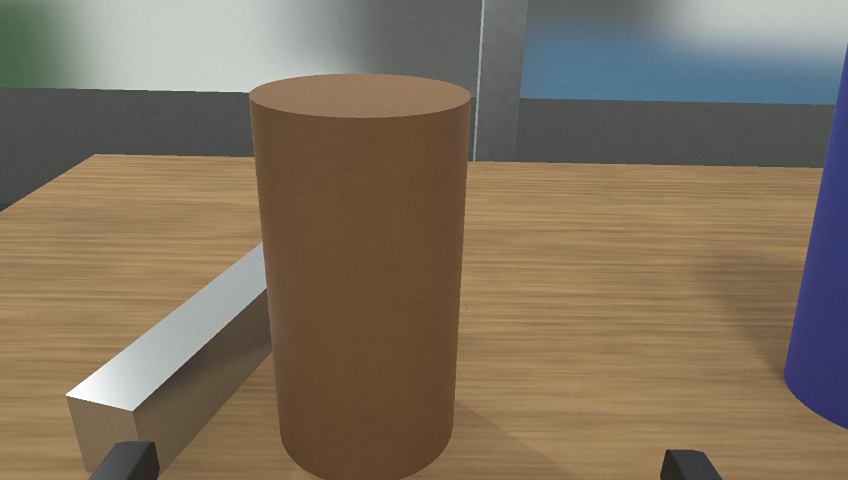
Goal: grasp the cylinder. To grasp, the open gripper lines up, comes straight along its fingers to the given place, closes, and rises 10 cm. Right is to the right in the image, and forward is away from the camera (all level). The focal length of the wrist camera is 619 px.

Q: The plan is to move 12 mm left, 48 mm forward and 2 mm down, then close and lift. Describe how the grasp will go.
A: A finger catches its edge, and pushes it aside.
